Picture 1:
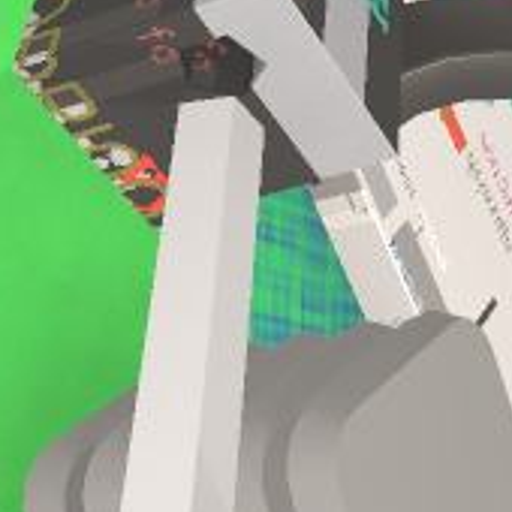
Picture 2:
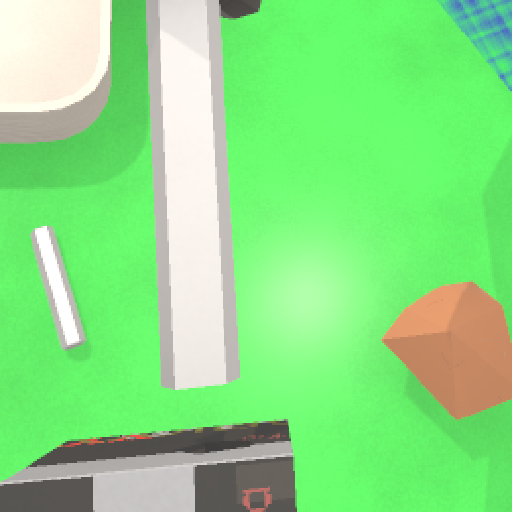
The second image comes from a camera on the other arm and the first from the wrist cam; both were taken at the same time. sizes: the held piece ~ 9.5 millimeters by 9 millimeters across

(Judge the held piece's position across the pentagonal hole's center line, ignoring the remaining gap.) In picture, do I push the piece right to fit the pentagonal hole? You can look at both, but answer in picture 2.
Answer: Yes
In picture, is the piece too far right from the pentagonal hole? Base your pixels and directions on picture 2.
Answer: No
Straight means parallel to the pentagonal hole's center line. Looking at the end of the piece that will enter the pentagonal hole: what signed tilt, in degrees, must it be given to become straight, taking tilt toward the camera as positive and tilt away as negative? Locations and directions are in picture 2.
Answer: 1.8°
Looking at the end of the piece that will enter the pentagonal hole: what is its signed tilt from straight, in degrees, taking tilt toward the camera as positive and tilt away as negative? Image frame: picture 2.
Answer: -1.8°
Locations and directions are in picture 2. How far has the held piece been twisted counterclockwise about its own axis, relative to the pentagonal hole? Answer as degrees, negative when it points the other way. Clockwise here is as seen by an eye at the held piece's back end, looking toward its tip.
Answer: -13.9
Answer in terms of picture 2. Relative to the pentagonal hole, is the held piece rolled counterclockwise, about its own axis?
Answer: No
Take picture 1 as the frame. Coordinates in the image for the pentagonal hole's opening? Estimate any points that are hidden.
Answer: [221, 67]
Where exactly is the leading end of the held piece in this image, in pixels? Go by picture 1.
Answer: [217, 125]
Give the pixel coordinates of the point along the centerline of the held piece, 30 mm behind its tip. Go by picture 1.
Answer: [187, 379]
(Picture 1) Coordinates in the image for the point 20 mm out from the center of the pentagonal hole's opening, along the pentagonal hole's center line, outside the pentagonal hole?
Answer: [196, 214]
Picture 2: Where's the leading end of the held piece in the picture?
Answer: [201, 383]
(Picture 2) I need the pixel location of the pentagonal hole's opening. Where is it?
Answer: [215, 446]
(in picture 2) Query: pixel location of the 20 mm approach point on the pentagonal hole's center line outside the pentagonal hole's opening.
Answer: [209, 272]
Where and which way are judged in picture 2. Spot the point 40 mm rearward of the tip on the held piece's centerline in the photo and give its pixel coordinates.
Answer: [185, 58]
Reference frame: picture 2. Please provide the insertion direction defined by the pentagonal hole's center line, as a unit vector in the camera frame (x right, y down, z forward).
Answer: [0.08, 0.97, -0.24]
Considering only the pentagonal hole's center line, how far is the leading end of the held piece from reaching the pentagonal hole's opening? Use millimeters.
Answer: 7 mm
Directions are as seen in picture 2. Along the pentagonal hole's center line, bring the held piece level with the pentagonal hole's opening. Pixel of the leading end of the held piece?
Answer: [203, 447]
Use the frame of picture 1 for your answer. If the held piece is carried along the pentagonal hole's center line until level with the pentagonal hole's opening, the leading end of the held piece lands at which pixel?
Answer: [225, 76]
